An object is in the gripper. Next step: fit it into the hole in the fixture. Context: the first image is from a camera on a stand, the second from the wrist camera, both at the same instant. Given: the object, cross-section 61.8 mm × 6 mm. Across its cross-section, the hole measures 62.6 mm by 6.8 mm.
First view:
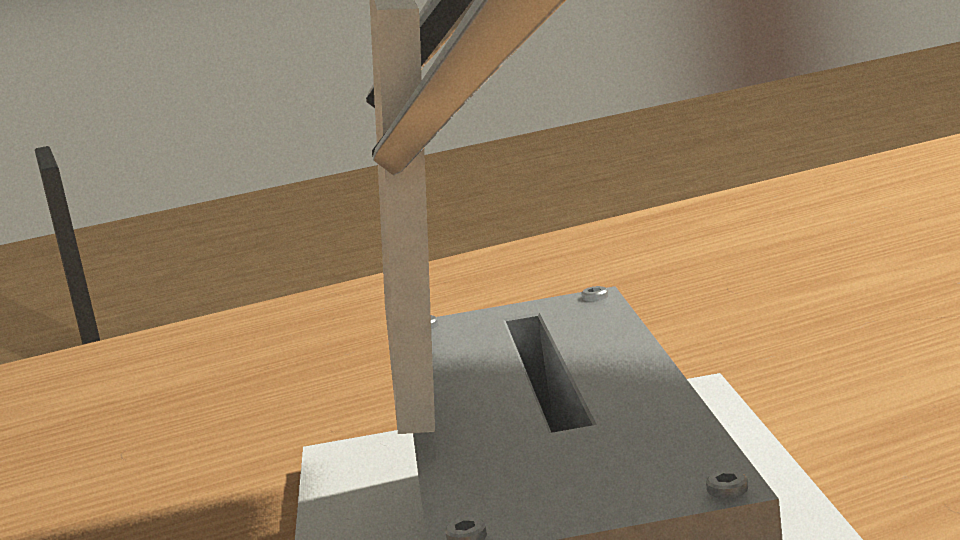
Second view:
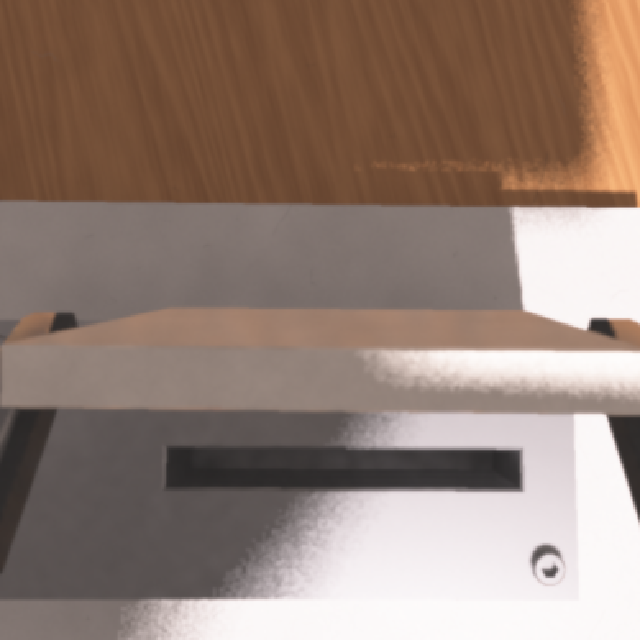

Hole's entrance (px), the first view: [543, 364]
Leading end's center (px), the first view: [406, 361]
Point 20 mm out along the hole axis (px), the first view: [529, 261]
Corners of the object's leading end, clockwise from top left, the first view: [384, 307], [414, 305], [435, 432], [397, 434]
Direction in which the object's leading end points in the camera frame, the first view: [0.02, 0.95, 0.31]
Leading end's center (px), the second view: [348, 326]
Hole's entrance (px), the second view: [344, 468]
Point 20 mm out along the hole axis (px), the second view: [345, 485]
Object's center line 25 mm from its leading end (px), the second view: [341, 339]
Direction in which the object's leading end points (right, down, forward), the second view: [0.03, 0.02, 1.00]
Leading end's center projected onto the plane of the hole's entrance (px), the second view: [347, 327]
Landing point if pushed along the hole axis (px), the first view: [411, 387]
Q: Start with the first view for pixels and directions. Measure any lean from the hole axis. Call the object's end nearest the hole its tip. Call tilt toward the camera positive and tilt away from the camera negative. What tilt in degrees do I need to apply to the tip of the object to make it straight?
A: +3°
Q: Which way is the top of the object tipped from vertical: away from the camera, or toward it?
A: toward
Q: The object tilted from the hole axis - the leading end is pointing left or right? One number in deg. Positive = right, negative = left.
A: -7
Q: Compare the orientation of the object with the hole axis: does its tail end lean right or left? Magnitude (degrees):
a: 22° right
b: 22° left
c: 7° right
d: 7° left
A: c
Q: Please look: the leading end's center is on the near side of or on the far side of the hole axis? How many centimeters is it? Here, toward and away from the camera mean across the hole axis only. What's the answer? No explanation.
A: 0.07 cm to the near side
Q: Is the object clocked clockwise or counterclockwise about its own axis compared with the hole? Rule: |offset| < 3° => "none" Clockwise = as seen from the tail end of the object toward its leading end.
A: none
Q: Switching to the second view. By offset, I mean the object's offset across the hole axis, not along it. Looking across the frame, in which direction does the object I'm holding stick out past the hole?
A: To the right.
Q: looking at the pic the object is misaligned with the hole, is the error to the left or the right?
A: to the right
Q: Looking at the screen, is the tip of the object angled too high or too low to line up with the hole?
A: Too high
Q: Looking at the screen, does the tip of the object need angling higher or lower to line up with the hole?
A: Lower
